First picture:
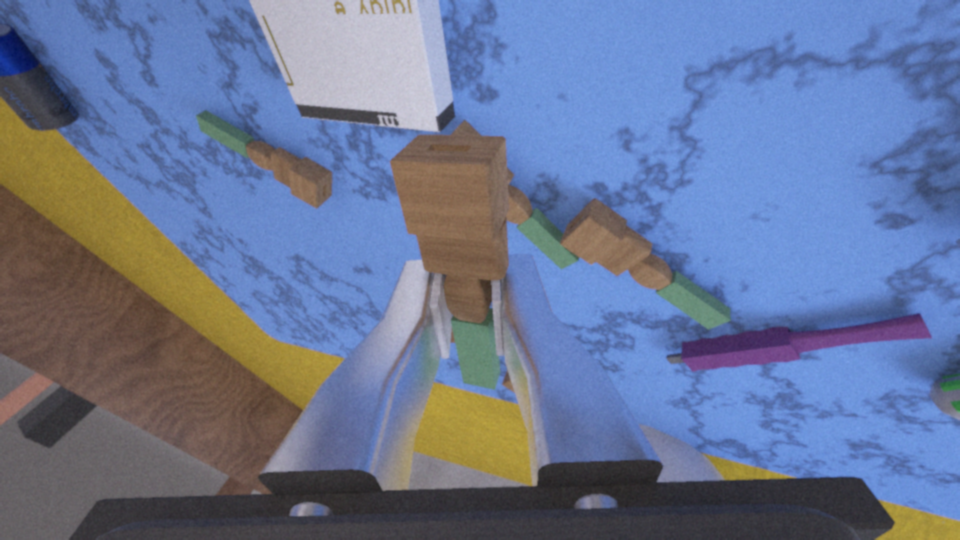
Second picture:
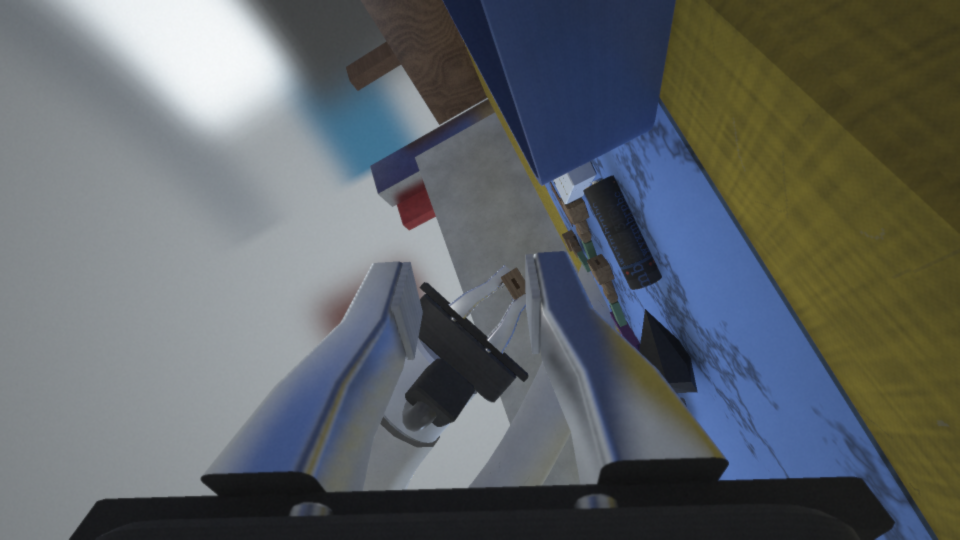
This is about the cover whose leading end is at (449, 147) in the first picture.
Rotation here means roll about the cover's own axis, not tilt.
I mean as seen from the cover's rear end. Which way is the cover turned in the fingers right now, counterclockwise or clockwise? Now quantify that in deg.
counterclockwise, 17 degrees
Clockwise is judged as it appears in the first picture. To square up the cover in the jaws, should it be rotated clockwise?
no
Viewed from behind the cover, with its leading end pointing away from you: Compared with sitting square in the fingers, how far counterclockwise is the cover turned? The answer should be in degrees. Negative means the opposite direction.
17
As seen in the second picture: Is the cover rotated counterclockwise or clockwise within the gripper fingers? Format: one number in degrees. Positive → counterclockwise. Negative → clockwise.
-17
